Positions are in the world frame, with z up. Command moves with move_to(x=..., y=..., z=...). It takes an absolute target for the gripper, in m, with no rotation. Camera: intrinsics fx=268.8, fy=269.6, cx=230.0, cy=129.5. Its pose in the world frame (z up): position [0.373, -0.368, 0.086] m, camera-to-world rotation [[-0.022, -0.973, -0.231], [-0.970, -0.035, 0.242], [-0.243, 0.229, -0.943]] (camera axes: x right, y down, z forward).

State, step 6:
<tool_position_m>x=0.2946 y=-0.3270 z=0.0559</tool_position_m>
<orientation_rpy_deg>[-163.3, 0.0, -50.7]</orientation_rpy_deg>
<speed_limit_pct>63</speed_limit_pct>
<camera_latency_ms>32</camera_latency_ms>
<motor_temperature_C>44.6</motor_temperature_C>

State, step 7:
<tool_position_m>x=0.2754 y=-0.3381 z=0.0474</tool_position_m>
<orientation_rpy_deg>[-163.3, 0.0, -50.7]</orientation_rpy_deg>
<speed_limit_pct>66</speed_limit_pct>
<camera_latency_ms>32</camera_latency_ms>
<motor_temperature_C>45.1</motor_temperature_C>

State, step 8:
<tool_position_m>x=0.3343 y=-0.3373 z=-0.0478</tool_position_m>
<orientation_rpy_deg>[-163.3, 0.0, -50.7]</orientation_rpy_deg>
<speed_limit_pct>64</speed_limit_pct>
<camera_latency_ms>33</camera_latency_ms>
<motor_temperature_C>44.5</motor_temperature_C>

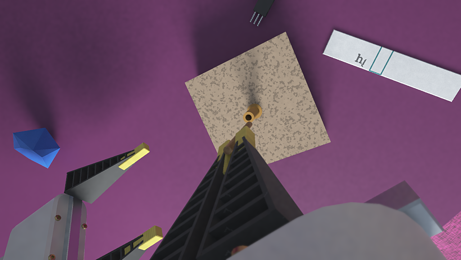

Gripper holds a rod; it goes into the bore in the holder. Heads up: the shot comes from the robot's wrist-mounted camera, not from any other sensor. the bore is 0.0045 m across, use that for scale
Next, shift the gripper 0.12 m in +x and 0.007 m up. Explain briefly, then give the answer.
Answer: Now at x=0.3343 y=-0.3373 z=-0.0478
Move by x=0.1200 y=0.0000 z=0.0070
x: 0.3343 + 0.1200 = 0.4543
y: -0.3373 + 0.0000 = -0.3373
z: -0.0478 + 0.0070 = -0.0408
=> move_to(x=0.4543, y=-0.3373, z=-0.0408)
